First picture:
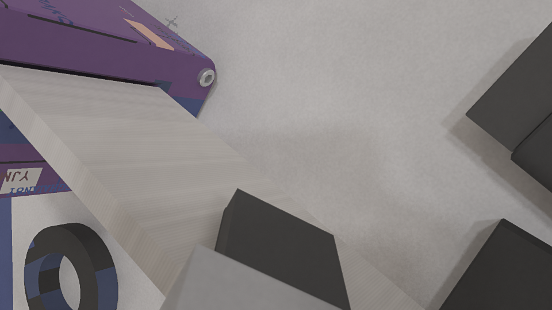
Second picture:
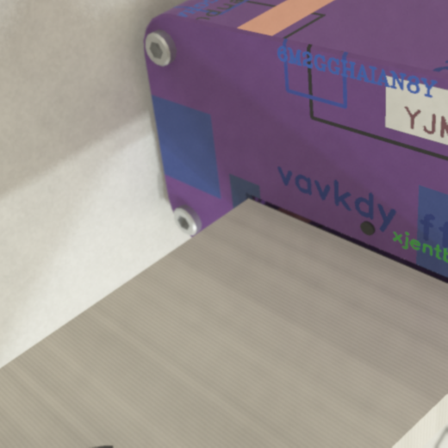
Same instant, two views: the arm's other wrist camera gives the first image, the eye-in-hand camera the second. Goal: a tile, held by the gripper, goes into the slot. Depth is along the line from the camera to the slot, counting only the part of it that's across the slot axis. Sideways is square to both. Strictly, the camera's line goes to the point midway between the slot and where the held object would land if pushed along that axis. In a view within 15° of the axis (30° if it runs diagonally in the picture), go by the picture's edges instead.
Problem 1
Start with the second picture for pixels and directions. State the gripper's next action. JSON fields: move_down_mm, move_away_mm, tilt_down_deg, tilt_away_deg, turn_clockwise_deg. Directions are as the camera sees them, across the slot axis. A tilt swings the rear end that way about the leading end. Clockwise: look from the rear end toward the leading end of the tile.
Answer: {"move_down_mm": 0.1, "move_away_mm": 0.2, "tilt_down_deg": 0, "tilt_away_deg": 0, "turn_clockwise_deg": 0}
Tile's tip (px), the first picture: (85, 86)
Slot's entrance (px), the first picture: (85, 85)
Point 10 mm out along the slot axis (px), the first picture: (110, 109)
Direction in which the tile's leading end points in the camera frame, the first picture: [-0.71, -0.57, 0.41]
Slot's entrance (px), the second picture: (368, 263)
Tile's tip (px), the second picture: (367, 262)
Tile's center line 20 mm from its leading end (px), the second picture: (269, 341)
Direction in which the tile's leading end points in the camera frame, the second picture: [0.79, -0.47, 0.39]
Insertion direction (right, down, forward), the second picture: [0.79, -0.47, 0.40]
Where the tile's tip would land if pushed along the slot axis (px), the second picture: (368, 262)
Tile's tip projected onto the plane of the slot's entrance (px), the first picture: (84, 86)
